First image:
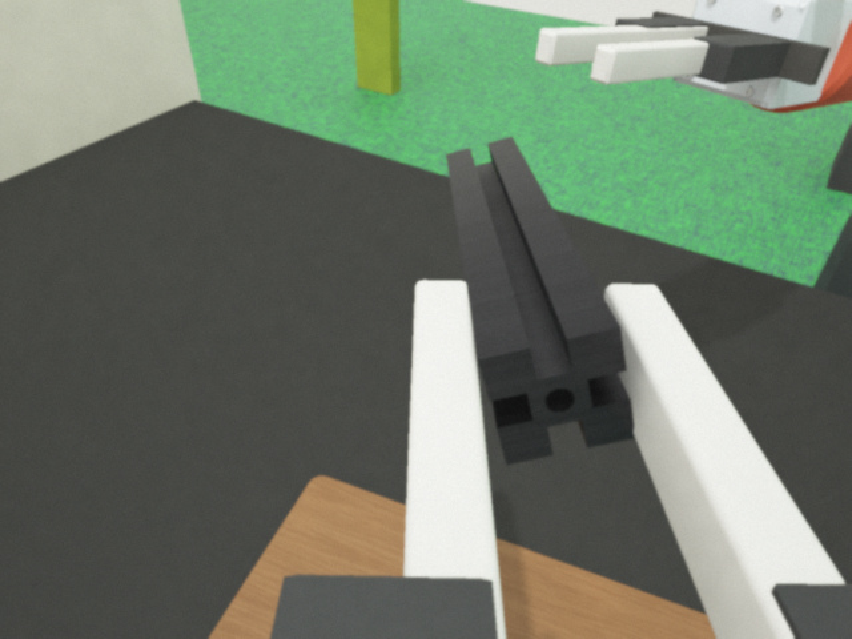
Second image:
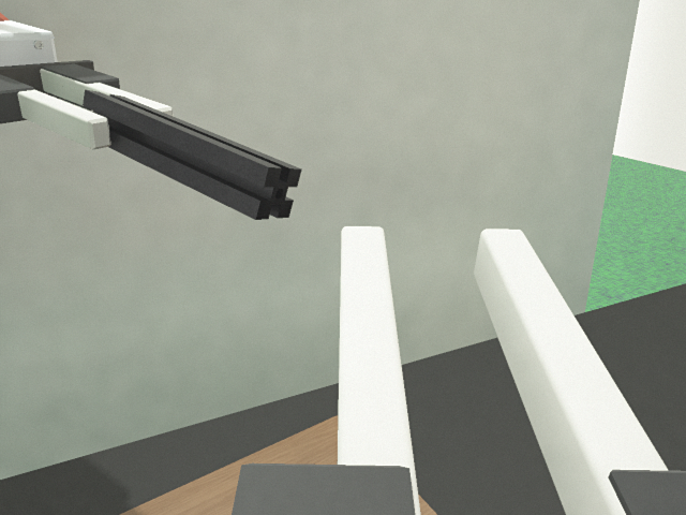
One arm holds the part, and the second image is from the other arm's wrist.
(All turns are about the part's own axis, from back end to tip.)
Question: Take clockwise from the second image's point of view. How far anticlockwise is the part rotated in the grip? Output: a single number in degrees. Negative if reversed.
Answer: -16
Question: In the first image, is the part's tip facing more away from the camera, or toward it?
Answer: Away
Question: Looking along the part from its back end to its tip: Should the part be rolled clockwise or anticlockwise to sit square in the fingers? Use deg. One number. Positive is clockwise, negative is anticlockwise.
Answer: 16
